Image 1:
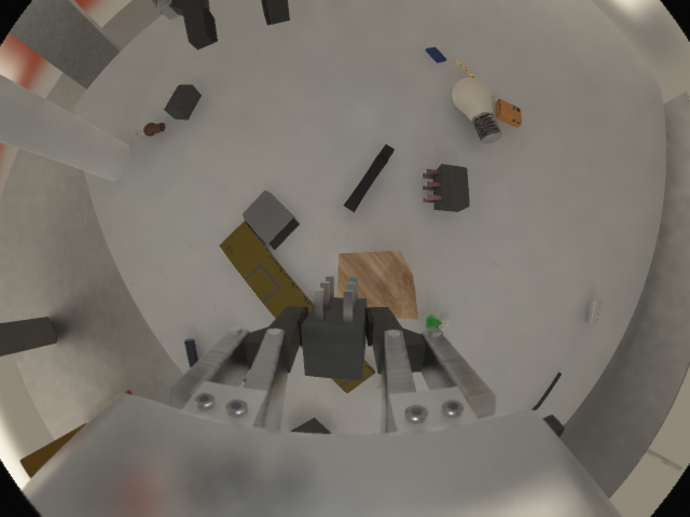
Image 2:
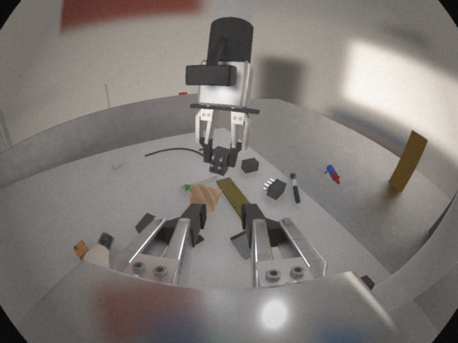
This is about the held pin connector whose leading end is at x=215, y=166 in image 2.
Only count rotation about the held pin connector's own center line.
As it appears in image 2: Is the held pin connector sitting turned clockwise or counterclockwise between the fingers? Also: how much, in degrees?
Clockwise, 7°
